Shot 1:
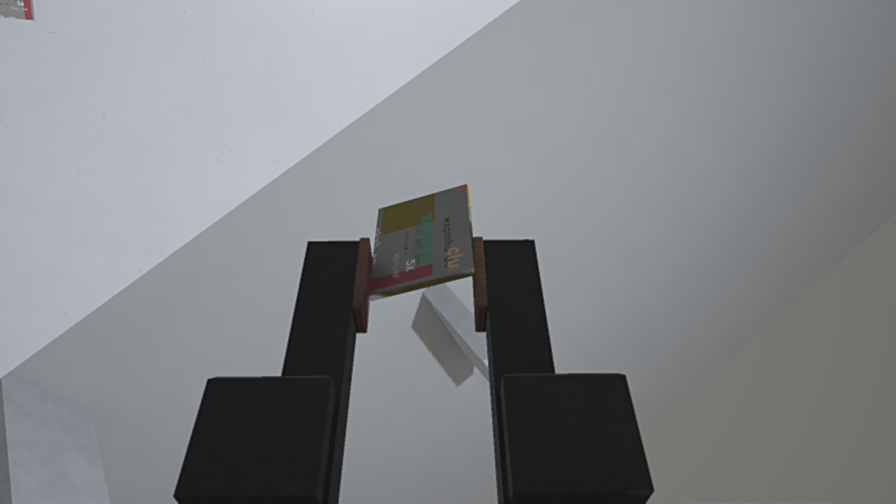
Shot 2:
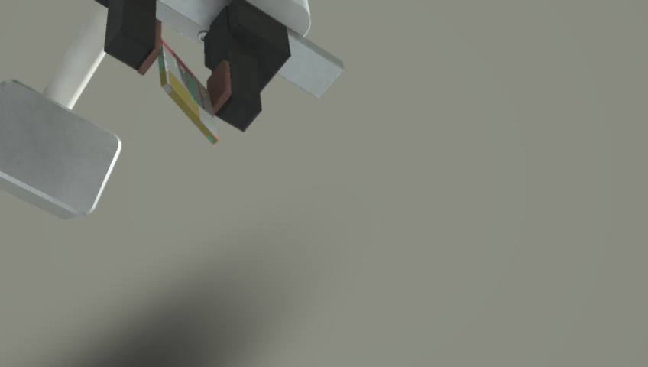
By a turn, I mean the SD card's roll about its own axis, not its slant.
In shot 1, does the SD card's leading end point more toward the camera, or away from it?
away
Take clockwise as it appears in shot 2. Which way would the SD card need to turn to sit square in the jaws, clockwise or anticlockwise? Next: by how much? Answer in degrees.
anticlockwise, 19°
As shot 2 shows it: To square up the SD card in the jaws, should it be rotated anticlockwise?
yes
